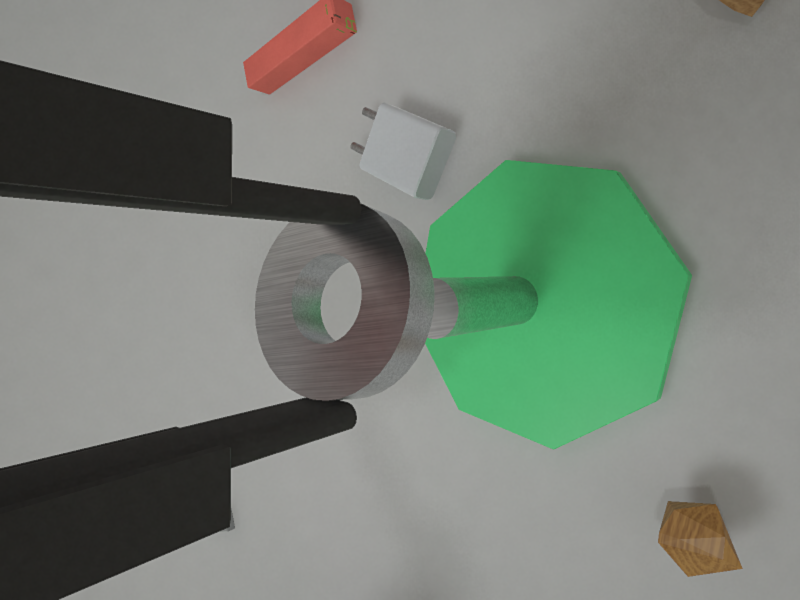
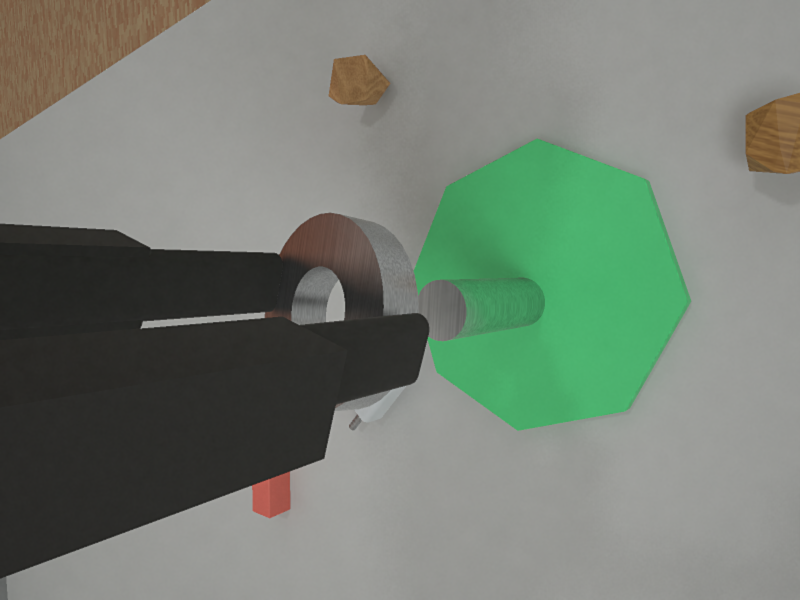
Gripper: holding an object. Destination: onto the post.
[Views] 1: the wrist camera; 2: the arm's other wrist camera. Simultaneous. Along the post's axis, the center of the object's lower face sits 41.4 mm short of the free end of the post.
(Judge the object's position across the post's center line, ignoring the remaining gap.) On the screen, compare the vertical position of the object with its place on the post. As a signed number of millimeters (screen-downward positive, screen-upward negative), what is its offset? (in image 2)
-2 mm
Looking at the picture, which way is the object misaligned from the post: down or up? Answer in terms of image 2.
Up
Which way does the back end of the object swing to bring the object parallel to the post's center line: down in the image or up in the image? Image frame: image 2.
Down
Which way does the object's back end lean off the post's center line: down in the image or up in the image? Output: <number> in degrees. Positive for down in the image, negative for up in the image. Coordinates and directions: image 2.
-7.6
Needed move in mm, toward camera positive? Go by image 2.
3 mm
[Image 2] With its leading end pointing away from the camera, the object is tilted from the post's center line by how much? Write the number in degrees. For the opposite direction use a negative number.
-7.0
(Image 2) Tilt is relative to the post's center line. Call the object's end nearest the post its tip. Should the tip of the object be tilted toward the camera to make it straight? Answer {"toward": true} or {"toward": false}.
{"toward": false}
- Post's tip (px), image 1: x=432, y=308
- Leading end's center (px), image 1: x=353, y=303
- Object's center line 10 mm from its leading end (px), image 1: x=331, y=299
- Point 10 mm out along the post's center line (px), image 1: x=415, y=310
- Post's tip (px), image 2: x=440, y=310
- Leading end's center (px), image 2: x=351, y=314
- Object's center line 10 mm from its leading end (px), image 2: x=324, y=311
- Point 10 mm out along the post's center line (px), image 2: x=423, y=312
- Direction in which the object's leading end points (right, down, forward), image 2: [0.71, 0.08, 0.70]
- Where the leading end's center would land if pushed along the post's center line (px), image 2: x=431, y=306
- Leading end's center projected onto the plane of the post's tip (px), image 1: x=433, y=297
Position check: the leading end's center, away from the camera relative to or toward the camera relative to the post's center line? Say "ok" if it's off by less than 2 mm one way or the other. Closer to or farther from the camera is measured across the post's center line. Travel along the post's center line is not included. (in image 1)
ok
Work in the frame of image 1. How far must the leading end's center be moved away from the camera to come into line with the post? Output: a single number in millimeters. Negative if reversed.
1
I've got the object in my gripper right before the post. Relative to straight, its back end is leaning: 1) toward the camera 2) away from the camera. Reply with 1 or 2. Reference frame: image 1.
1
